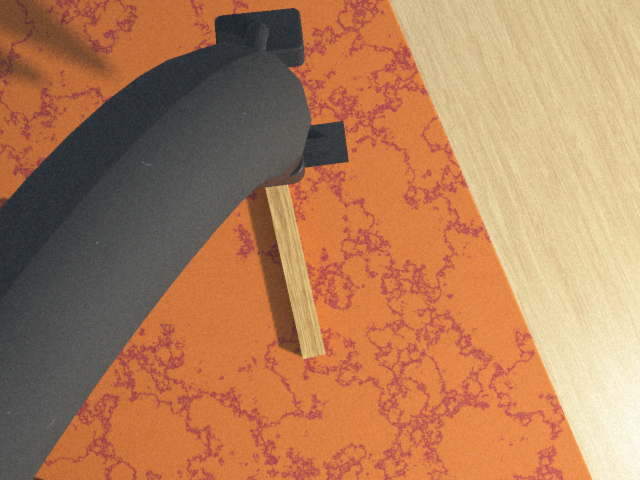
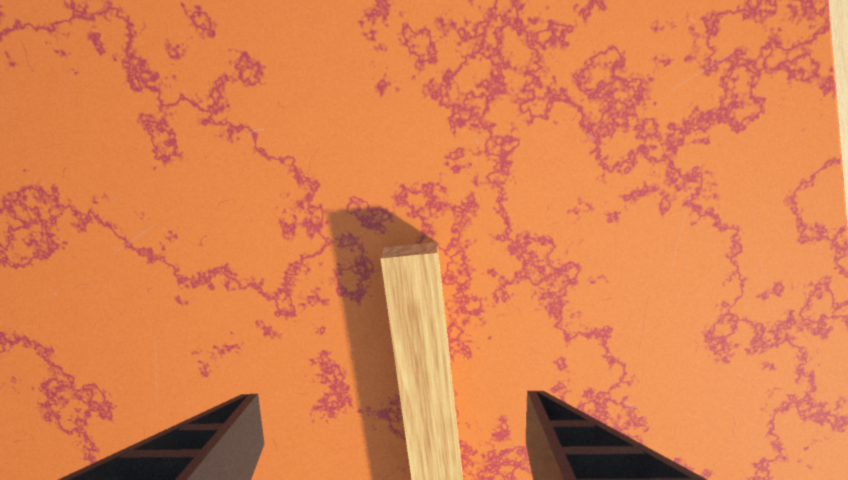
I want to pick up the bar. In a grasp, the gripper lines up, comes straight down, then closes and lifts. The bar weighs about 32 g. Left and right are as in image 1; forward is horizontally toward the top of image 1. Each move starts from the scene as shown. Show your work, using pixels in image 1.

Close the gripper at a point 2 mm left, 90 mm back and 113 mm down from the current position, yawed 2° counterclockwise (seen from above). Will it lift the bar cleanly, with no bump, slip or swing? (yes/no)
Open fingertips: (245, 276) and (301, 267)
Their height above the table: -7 mm
Way in: a finger hits the bar at (304, 260).
Answer: no

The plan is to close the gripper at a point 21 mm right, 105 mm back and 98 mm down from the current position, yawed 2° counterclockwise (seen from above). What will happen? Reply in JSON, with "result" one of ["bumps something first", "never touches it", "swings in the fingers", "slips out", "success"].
Open fingertips: (268, 293) and (326, 284)
Their height above the table: 8 mm
Way in: clear.
The fingers overlap it by 7 mm from their tips.
Width at the pads: 20 mm
Once gripped, the pads press on it head-on.
Weight: about 32 g
Center of mass: (293, 262), 24 mm horizontally from the middle of where it's gripped
The pads can hold that.
Answer: {"result": "success"}
